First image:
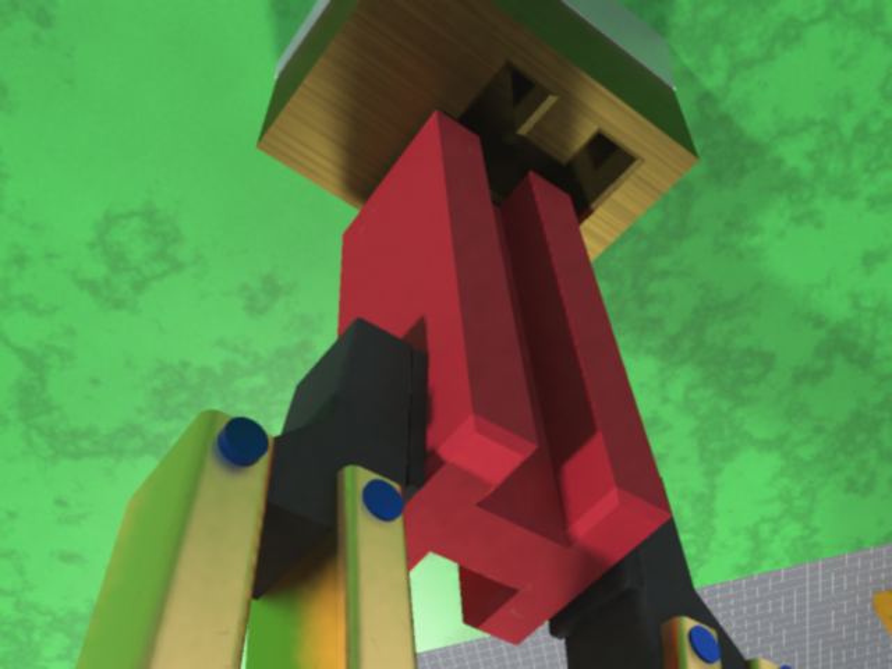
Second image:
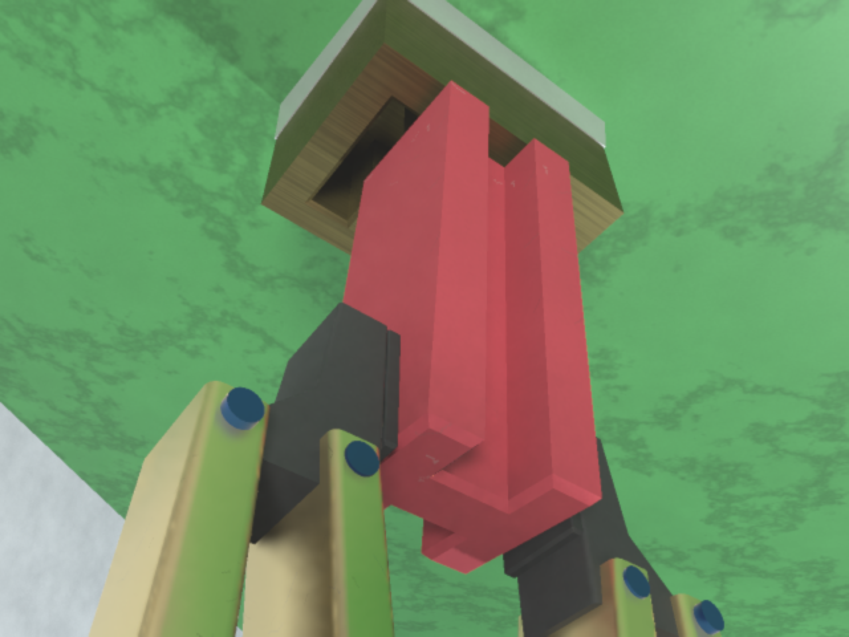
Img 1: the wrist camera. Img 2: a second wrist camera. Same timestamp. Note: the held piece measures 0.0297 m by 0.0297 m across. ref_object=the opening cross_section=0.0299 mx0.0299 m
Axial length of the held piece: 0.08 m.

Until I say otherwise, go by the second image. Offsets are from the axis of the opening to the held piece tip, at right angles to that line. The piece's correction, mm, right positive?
-11.9 mm
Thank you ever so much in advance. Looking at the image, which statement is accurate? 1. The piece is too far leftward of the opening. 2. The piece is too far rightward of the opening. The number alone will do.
2
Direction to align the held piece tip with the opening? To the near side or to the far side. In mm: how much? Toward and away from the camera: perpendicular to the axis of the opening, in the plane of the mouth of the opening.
6.3 mm to the far side
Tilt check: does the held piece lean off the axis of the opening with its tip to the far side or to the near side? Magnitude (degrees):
4 deg to the near side
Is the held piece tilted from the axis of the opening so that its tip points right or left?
right
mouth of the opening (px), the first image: [519, 175]
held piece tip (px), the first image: [454, 211]
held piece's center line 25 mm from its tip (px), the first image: [464, 289]
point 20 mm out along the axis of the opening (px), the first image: [525, 240]
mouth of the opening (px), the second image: [408, 191]
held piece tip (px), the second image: [464, 167]
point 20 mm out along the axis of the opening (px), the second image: [407, 249]
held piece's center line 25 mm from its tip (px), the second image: [460, 249]
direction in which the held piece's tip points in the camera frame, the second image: [0.07, -0.72, 0.69]
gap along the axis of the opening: 1.5 mm
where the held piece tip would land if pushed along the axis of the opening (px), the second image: [464, 163]
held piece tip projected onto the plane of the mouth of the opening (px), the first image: [454, 207]
